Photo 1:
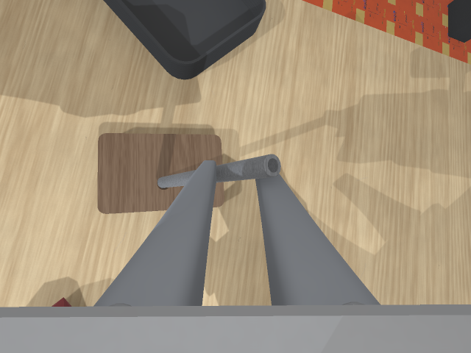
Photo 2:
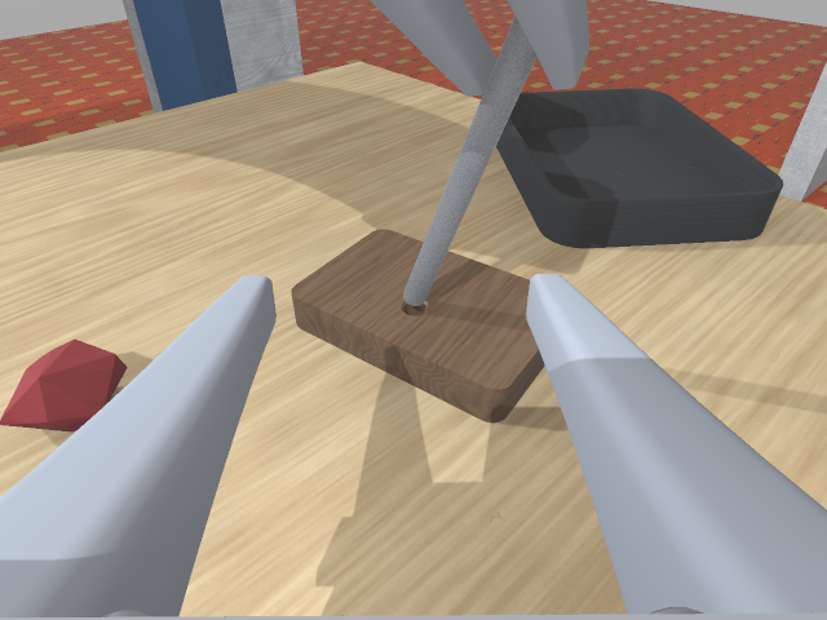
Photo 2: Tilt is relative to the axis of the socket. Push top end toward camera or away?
away
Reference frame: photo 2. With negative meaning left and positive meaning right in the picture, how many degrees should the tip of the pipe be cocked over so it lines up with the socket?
15°
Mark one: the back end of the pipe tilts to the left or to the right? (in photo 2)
right
